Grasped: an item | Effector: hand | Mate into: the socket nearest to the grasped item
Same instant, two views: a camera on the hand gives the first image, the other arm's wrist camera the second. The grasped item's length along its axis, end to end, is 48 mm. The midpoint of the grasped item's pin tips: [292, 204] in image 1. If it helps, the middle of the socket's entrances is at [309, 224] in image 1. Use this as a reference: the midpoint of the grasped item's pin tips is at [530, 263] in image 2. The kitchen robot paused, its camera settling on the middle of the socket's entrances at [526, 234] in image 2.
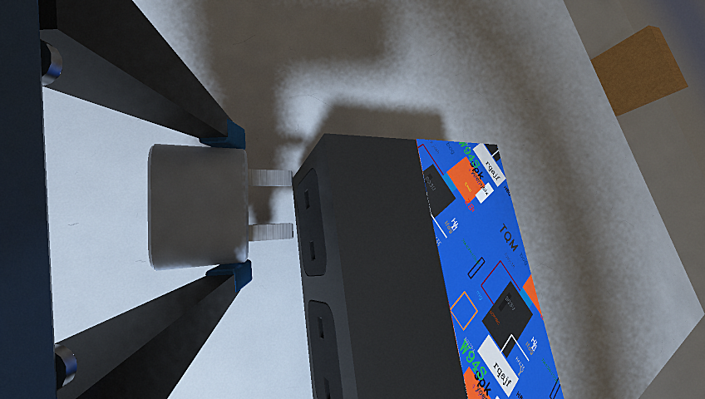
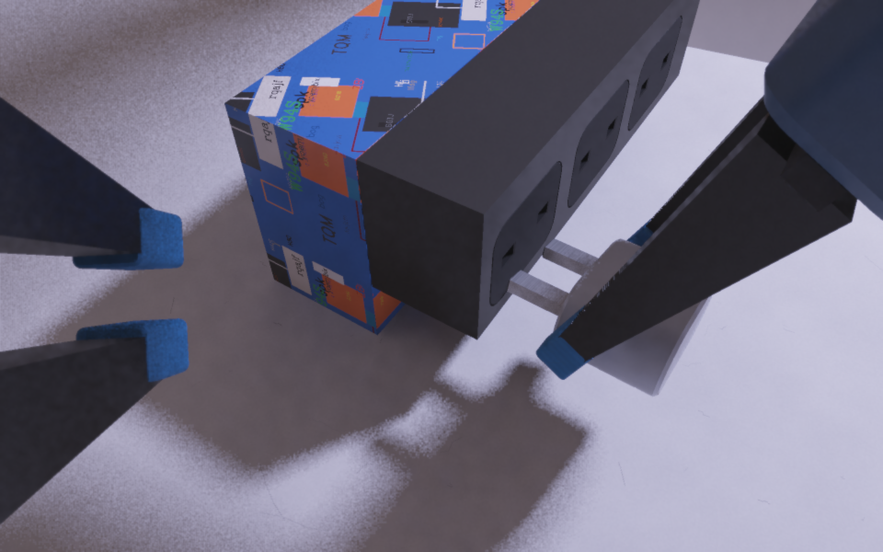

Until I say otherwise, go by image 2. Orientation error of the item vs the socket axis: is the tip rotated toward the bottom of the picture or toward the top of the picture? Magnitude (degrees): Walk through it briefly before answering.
Tip at [530, 263]
30 mm back along its center line: [625, 307]
If it were straight, that would be at [626, 305]
The difference has a component of 1.9 px toward the bottom of the picture
At about 3.62 px/mm, that's 1.9 / 3.62 = 0.5 mm
Its rear end leans asin(0.5 / 30) = 1° that way, so its tip points toward the top of the picture
So: up, 1°
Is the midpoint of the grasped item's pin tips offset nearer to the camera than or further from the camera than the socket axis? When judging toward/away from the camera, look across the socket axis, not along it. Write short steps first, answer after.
Image 2: tip at [530, 263], socket at [526, 234]
Image 1: tip at [292, 204], socket at [309, 224]
Let g be the gap along the axis, d the offset away from image 2's camera, and s the offset downward in image 2
s ≈ 7.4 mm
In image 2 it looks 4.5 mm out along the axis: 0.96 g + 0.29 d - 0.01 s = 4.5
In image 1 it looks -8.9 mm across the axis (down is positive): 0.78 d - 0.63 s = -8.9
Solving: g = 6.4 mm, d = -5.4 mm
So: nearer
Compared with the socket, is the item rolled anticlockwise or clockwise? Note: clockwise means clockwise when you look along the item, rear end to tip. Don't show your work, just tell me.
clockwise
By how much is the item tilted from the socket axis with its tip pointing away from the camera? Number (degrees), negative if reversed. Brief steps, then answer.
If it were straight, the item would be seen about 75° from end-on
It's seen about 74° from end-on
Its rear end leans 75 - 74 = 1° nearer to the camera, so its tip points further from the camera
So: 1
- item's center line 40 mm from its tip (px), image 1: [181, 206]
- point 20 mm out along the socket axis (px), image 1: [260, 228]
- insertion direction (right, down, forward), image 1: [0.90, -0.03, 0.44]
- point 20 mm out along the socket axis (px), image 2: [586, 259]
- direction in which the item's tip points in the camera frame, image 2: [-0.83, -0.42, 0.38]
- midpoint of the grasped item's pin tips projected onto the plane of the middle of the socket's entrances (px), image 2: [511, 254]
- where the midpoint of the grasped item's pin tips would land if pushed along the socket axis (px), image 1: [306, 203]
